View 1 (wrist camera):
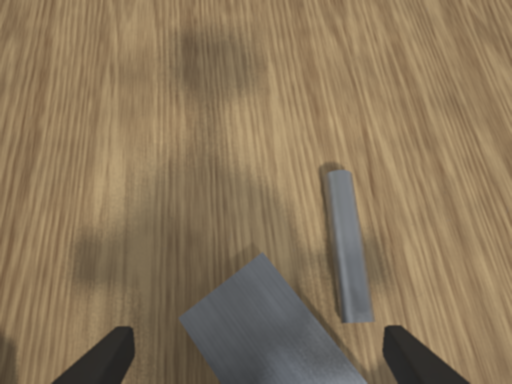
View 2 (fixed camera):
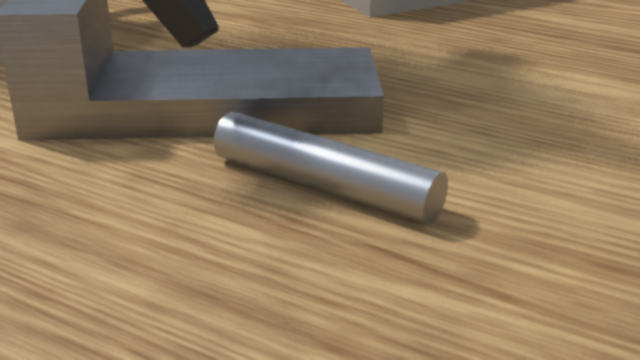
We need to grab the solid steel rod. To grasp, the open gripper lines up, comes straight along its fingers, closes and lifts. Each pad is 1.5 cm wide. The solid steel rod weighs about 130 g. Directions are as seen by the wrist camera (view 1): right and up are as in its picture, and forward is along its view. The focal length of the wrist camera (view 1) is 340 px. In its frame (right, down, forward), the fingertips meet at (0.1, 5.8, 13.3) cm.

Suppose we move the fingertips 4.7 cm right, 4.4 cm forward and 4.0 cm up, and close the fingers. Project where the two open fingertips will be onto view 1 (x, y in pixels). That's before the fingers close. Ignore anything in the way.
(255, 227) and (442, 226)

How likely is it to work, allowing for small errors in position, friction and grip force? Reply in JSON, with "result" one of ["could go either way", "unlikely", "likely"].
{"result": "could go either way"}
